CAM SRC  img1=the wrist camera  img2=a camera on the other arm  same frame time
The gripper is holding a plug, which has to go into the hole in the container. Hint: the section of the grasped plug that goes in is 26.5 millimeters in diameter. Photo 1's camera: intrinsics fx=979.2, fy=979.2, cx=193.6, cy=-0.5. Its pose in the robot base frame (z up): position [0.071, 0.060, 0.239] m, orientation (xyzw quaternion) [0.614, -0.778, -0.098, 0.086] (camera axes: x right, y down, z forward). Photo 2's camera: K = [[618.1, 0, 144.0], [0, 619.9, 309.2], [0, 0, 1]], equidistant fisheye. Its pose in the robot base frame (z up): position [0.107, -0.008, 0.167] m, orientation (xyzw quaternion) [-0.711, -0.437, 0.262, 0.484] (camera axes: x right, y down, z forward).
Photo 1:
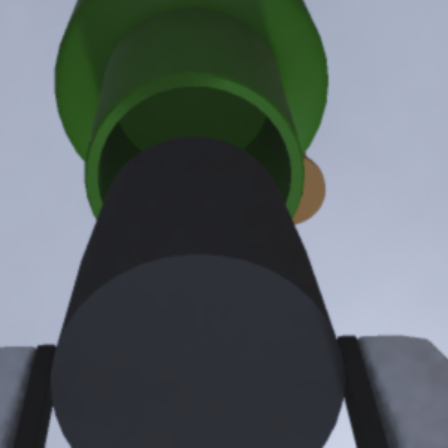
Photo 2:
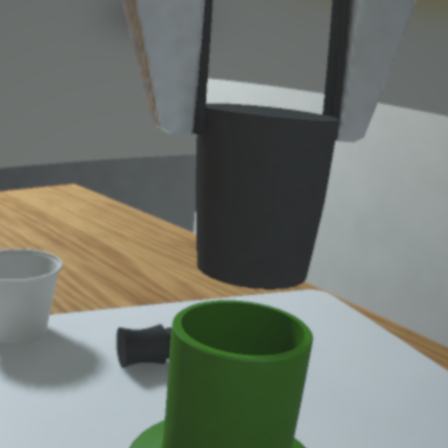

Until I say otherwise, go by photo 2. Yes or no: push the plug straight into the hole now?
Yes. It's lined up and straight, so slide it straight in.
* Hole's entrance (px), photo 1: (194, 177)
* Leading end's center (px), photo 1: (193, 221)
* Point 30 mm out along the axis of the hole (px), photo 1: (198, 294)
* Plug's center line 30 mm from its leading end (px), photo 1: (197, 367)
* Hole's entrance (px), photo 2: (243, 326)
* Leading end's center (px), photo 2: (252, 269)
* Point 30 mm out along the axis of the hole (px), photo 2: (258, 190)
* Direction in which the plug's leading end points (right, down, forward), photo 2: [-0.05, 0.92, 0.39]
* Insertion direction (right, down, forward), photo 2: [-0.05, 0.92, 0.39]
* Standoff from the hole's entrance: 13 mm
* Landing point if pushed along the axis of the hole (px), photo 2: (245, 326)
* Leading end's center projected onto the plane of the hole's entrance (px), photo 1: (192, 176)
